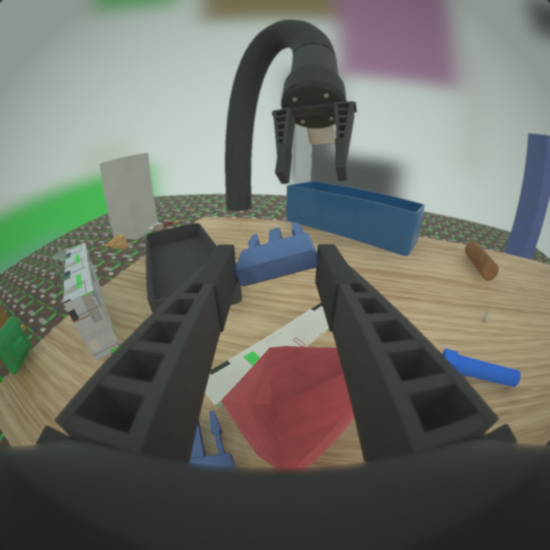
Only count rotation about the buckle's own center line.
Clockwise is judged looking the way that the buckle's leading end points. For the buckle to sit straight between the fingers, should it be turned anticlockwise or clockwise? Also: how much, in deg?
16° clockwise
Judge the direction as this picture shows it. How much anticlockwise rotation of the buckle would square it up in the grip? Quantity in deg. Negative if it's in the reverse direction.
-16
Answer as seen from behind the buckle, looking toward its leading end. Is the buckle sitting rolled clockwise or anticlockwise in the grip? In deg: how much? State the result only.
16° anticlockwise
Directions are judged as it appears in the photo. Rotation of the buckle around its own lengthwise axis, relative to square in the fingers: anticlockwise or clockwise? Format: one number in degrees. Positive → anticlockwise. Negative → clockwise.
16
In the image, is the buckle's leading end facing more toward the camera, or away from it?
away
